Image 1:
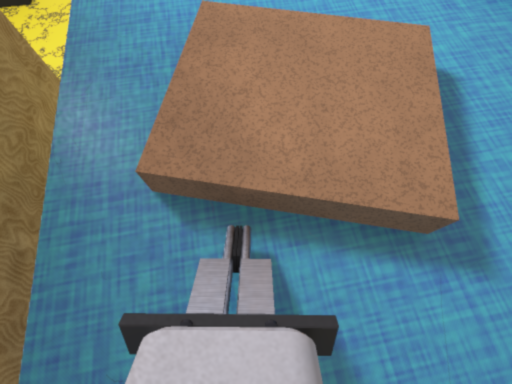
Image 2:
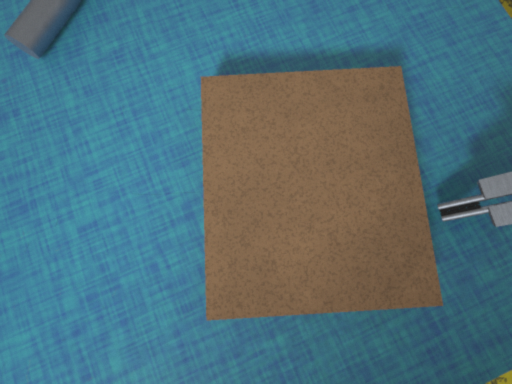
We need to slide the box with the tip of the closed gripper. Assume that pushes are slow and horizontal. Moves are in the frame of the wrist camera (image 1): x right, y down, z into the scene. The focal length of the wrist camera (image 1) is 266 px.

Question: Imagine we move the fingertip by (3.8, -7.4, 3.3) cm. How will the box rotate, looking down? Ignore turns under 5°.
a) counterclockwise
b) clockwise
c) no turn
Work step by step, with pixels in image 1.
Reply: The push goes from (239, 233) to (290, 131).
In image 1, it goes mostly up.
The center of mass is at (300, 102). Projected to the push's height, it's at (299, 106).
The push's line passes through the center of mass.
Pushing up, through the center of mass, slides it with almost no turn.
Answer: c

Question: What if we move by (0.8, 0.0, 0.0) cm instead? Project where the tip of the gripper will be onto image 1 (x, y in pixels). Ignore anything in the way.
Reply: (252, 233)

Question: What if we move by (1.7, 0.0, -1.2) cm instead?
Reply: (266, 237)

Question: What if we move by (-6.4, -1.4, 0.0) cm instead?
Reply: (142, 212)
